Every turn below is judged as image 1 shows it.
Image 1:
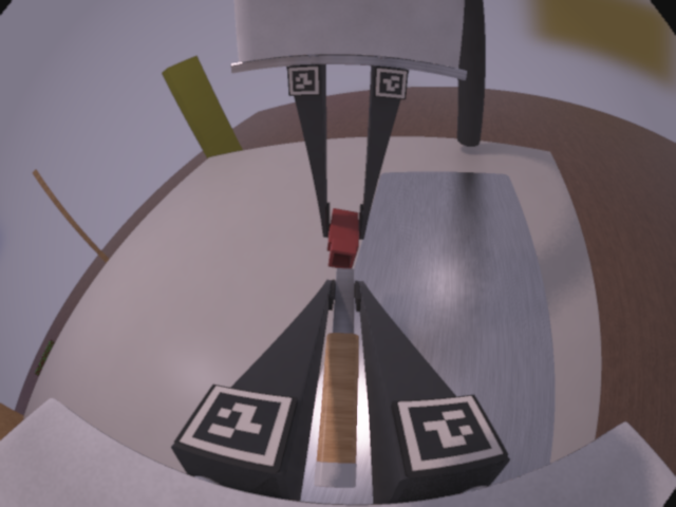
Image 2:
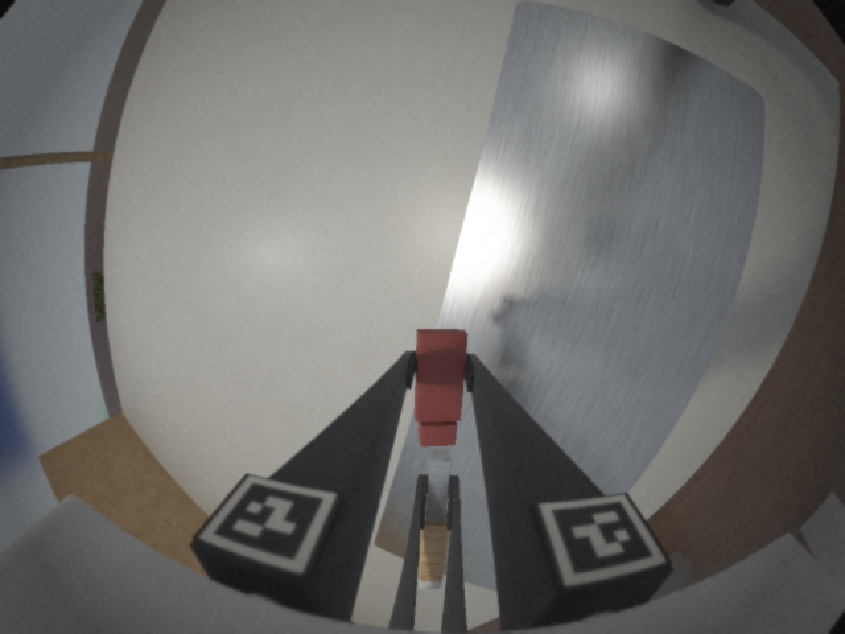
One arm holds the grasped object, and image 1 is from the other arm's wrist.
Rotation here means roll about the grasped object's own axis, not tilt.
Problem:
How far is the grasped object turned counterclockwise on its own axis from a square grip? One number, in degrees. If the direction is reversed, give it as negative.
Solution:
-9.0
